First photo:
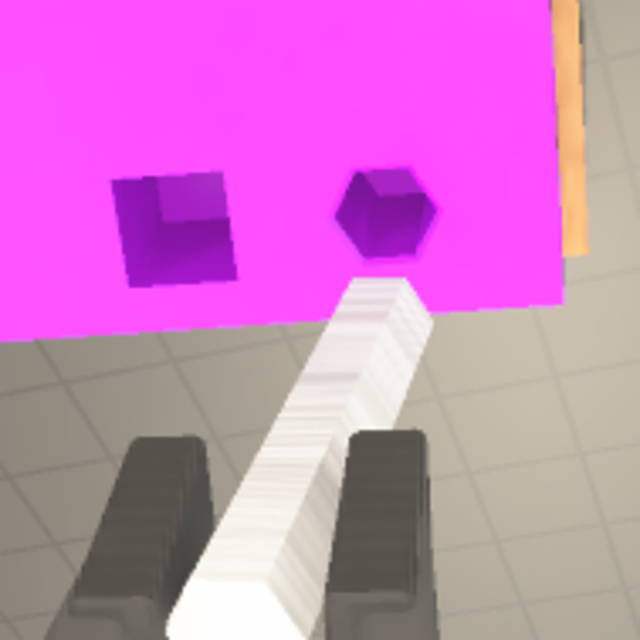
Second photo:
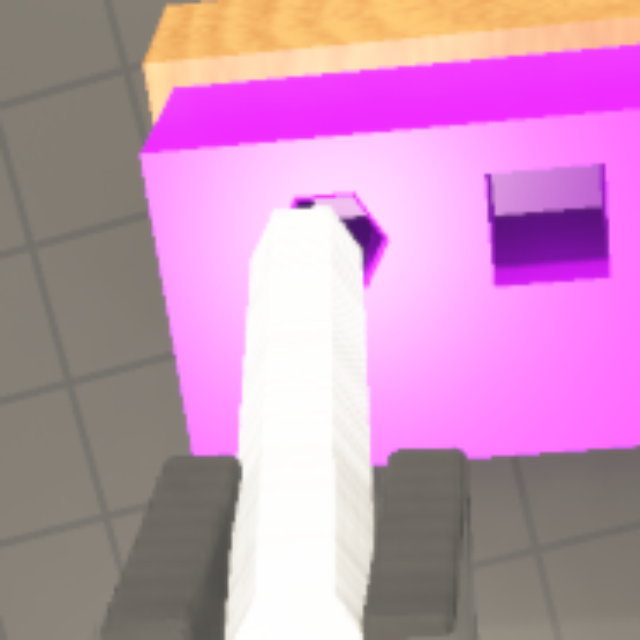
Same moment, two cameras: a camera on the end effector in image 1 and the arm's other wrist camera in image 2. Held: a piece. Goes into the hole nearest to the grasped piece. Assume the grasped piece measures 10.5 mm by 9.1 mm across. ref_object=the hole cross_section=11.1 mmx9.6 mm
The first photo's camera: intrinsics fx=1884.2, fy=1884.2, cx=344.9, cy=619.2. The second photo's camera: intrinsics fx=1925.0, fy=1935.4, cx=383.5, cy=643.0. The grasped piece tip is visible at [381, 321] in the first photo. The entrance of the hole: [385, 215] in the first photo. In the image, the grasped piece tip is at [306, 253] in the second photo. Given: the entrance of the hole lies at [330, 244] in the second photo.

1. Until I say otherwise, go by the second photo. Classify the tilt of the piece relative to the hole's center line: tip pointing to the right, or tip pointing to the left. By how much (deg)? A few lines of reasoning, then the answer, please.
Tip at [306, 253]
50 mm back along its center line: [302, 526]
If it were straight, that would be at [247, 499]
The difference has a component of 59.9 px to the right
At about 13.6 px/mm, that's 59.9 / 13.6 = 4.4 mm
Its tail end leans asin(4.4 / 50) = 5° that way, so its tip points to the left
So: Left, 5°

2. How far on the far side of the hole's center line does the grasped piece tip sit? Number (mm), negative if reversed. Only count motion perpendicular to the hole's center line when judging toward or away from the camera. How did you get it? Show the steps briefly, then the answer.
The second photo: tip at [306, 253], hole at [330, 244]
The first photo: tip at [381, 321], hole at [385, 215]
Let g be the gap along the axis, d the offset away from the second photo's camera, and s the offset to the right in the second photo
s ≈ -2.2 mm
In the second photo it looks 1.3 mm out along the axis: 0.36 g + 0.93 d + 0.01 s = 1.3
In the first photo it looks 10.1 mm out along the axis: 0.33 g - 0.94 d - 0.02 s = 10.1
Solving: g = 16.4 mm, d = -4.9 mm
So: -4.9

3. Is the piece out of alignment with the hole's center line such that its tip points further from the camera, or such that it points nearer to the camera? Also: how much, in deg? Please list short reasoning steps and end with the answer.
If it were straight, the piece would be seen about 21° from end-on
It's seen about 23° from end-on
Its tail end leans 23 - 21 = 2° further from the camera, so its tip points nearer to the camera
So: Nearer, 2°
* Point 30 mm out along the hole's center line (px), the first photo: [360, 322]
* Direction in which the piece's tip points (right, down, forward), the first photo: [0.17, -0.47, 0.87]
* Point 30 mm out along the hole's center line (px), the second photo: [305, 363]
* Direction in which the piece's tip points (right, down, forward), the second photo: [-0.03, -0.57, 0.82]
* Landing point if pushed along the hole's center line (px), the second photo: [320, 195]
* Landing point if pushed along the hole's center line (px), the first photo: [393, 263]

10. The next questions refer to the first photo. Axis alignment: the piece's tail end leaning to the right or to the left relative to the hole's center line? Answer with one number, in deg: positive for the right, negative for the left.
-5
